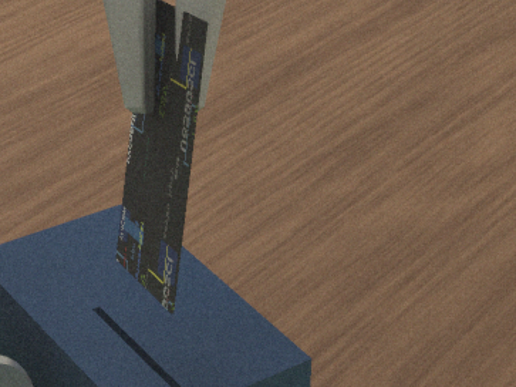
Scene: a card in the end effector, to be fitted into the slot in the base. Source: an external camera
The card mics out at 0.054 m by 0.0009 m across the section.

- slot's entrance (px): (139, 351)
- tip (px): (143, 285)
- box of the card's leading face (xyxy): [116, 261, 172, 312]
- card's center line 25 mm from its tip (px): (152, 206)
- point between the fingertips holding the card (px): (165, 112)
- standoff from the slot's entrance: 29.1 mm
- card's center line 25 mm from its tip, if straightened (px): (142, 216)
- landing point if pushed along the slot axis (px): (143, 362)
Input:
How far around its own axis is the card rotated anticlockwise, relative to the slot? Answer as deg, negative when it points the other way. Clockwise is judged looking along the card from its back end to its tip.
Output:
-14
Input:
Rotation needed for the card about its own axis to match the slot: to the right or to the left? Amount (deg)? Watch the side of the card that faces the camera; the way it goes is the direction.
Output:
right, 14°
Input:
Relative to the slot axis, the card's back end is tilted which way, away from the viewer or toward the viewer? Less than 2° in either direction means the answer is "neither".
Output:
away
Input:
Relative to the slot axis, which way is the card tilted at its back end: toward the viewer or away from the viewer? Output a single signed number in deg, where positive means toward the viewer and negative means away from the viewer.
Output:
-18
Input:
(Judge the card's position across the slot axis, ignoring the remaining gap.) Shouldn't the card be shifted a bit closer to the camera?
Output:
No
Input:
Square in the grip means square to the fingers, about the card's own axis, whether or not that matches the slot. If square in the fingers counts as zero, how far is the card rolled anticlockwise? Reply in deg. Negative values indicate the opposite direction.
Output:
+29
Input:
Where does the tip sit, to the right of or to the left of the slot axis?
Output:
right
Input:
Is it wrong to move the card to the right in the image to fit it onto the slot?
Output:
Yes
